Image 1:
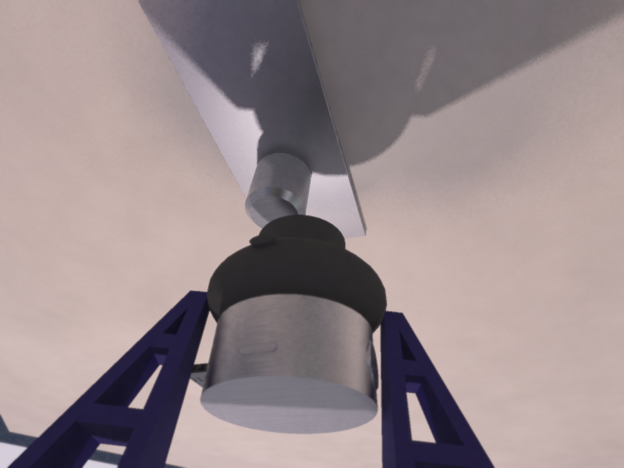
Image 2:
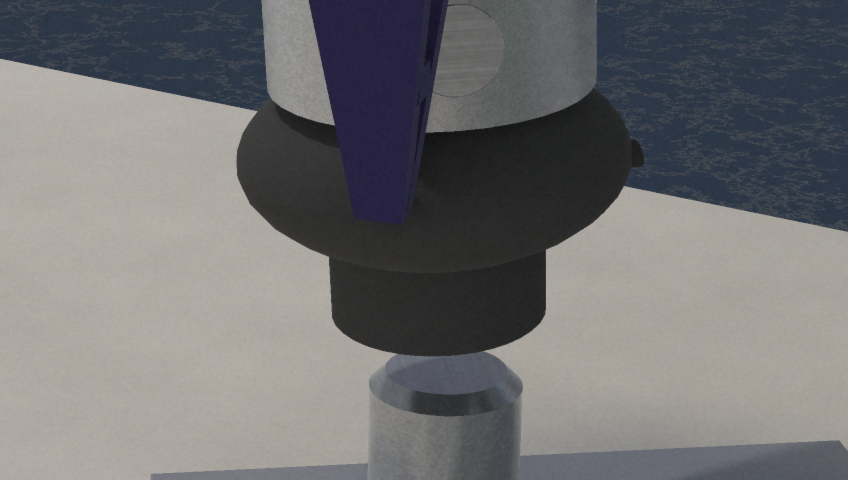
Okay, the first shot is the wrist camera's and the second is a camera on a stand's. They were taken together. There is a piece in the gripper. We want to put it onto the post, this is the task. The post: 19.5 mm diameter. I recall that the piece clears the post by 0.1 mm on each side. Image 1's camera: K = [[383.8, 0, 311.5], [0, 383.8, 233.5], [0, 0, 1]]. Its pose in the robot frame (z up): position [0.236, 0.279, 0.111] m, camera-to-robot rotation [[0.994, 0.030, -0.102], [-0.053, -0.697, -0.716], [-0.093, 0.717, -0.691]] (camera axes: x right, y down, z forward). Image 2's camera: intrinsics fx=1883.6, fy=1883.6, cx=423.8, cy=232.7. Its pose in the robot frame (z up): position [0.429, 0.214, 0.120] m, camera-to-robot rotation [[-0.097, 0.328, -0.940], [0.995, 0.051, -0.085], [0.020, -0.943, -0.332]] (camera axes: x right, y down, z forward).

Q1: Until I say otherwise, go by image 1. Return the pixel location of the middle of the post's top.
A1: (274, 215)
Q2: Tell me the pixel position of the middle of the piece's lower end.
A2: (301, 244)
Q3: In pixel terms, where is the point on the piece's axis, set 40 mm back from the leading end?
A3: (291, 382)
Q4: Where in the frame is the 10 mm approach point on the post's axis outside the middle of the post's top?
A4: (268, 238)
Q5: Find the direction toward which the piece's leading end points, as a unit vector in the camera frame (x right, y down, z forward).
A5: [0.04, -0.75, 0.66]
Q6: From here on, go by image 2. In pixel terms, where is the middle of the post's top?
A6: (446, 369)
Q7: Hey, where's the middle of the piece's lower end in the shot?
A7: (438, 310)
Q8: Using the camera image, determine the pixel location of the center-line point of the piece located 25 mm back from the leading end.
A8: (432, 111)
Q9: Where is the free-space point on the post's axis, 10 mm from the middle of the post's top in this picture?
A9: (448, 295)
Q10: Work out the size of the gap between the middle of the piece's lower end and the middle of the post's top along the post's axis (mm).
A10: 11.9 mm
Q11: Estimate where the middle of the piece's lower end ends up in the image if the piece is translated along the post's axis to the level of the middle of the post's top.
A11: (436, 401)
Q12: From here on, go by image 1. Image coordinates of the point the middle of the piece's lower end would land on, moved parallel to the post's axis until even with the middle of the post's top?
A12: (305, 216)
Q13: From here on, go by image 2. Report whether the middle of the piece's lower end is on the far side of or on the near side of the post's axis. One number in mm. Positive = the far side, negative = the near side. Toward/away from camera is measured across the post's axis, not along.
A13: -10.0
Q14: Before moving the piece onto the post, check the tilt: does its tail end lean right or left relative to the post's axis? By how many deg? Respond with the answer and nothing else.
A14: left, 3°
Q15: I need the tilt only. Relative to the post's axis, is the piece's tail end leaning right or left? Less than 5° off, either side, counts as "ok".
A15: ok
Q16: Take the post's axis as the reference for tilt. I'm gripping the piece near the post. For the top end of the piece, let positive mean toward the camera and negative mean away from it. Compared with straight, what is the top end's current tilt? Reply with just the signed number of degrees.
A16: 3
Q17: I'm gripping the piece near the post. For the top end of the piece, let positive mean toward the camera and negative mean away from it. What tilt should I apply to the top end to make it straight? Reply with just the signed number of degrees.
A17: -3
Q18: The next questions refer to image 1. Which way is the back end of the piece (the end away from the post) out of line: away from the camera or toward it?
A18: Away from the camera
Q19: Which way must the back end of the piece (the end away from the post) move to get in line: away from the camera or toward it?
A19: Toward it
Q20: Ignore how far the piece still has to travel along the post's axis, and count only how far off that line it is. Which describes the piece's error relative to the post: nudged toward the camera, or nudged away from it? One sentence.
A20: It's nudged toward the camera.
